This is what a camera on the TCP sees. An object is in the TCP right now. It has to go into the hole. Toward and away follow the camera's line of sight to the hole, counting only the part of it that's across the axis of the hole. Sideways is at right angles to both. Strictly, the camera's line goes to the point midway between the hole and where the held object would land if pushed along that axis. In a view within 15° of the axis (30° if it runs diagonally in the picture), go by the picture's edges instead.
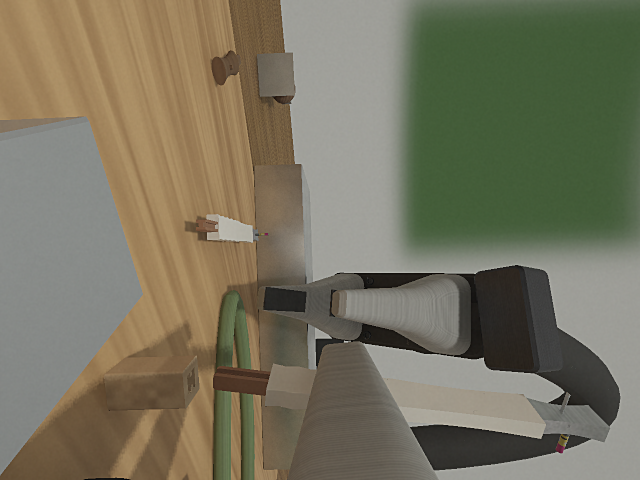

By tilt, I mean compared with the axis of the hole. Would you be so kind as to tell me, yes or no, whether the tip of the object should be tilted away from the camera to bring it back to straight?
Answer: Yes

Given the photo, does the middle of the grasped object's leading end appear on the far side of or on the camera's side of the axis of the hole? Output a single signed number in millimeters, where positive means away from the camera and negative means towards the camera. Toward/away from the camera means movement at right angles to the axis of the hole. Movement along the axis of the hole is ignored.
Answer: 1.0
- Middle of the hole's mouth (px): (191, 380)
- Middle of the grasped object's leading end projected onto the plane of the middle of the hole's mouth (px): (193, 377)

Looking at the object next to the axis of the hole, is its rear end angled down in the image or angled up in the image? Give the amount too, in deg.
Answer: 8° down

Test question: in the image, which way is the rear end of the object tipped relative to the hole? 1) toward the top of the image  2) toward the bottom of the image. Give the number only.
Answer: 2
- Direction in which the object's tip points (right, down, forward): [-0.99, -0.12, 0.00]

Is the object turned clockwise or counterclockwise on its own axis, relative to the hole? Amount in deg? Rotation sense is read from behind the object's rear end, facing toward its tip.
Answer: 9° counterclockwise

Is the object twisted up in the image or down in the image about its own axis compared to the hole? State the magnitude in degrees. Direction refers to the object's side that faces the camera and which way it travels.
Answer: 9° down
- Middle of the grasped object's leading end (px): (215, 377)
